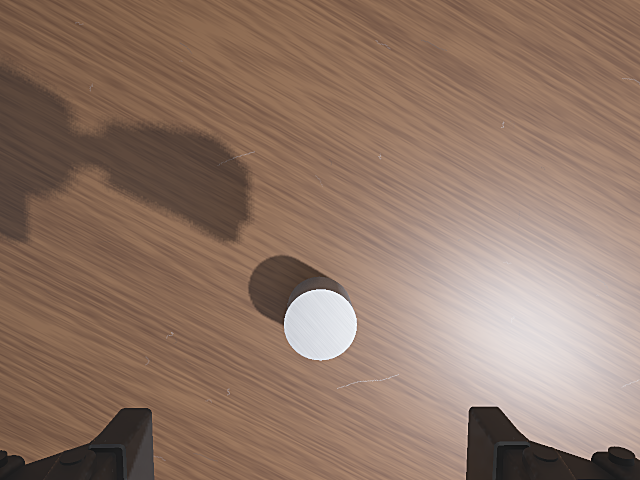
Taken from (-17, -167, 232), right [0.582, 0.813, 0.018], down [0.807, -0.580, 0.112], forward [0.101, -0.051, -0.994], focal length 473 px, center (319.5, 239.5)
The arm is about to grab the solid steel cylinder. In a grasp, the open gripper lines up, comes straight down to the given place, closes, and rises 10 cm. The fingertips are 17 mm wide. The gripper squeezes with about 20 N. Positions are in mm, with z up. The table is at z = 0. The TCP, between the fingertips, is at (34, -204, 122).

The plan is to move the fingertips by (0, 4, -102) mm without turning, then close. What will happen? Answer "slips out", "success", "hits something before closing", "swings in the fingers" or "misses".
success

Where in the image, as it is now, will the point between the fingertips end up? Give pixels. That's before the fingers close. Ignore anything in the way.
(319, 319)
